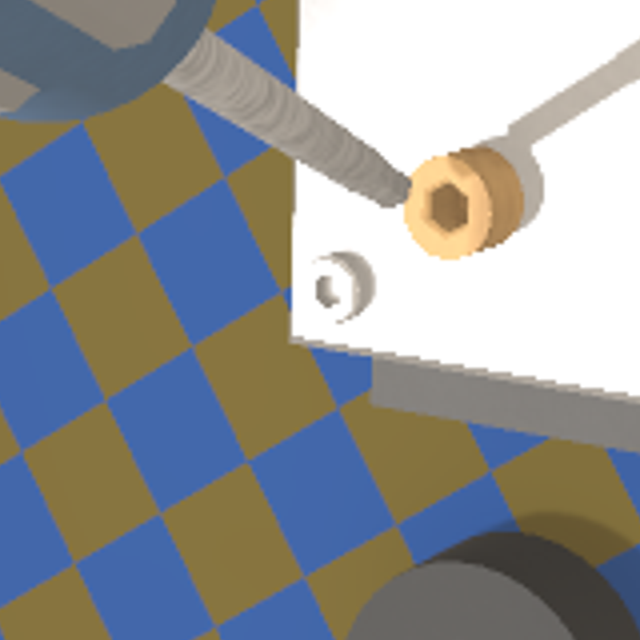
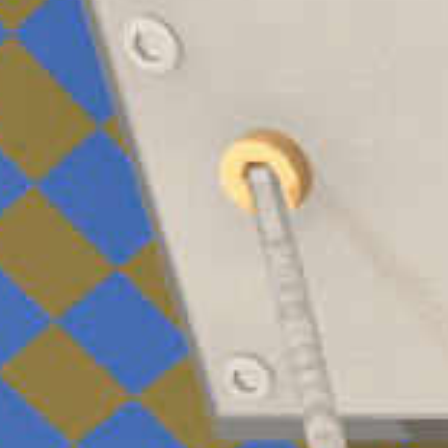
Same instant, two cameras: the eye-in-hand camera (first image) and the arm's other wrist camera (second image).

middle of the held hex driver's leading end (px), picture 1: [390, 189]
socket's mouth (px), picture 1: [445, 208]
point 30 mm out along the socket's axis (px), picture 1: [119, 320]
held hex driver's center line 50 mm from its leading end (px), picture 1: [220, 78]
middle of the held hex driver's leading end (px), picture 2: [262, 177]
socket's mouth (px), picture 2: [259, 180]
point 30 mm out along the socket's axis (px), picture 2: [132, 289]
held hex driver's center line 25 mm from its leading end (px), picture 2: [309, 371]
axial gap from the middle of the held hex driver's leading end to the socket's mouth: 4.0 mm
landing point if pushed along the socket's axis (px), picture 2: [277, 164]
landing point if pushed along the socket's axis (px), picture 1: [428, 176]
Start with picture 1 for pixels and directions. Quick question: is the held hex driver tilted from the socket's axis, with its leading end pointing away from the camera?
yes
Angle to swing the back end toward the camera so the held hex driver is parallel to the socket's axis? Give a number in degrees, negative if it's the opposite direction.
-33.6
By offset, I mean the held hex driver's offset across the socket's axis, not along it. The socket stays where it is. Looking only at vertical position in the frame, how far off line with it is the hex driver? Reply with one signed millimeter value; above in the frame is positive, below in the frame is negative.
+2.6 mm
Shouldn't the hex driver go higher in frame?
No
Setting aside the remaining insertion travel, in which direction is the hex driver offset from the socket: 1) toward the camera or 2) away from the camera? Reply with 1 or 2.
2
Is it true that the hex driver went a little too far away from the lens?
Yes
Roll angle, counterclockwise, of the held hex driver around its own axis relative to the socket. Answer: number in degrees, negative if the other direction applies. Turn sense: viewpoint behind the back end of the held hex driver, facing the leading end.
0.0
